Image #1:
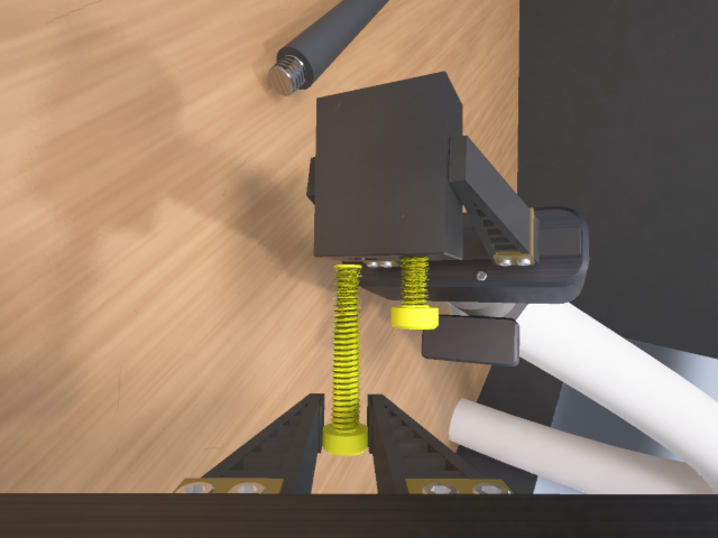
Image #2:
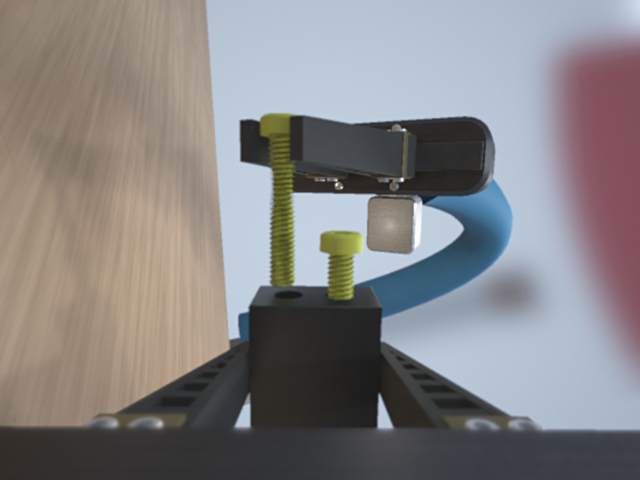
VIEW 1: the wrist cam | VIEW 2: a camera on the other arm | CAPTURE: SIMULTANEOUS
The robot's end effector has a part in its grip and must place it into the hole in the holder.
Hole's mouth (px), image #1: (363, 259)
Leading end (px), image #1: (347, 265)
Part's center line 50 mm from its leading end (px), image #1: (345, 413)
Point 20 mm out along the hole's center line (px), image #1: (362, 315)
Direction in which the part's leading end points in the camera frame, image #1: [0.01, -1.00, 0.05]
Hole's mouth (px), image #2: (288, 294)
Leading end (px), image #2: (282, 283)
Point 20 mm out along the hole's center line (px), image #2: (288, 240)
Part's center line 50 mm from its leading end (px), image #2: (282, 149)
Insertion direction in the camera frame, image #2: [-0.01, 0.99, 0.15]
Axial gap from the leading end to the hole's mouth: 3 mm
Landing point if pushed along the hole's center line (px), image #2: (282, 289)
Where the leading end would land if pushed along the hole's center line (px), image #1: (347, 257)
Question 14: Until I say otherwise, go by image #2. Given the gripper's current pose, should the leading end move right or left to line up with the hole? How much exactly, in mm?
Right, 2 mm
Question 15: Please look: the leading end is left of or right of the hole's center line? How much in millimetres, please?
Left, 2 mm
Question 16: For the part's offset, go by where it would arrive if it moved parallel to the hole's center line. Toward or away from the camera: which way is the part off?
Away from the camera
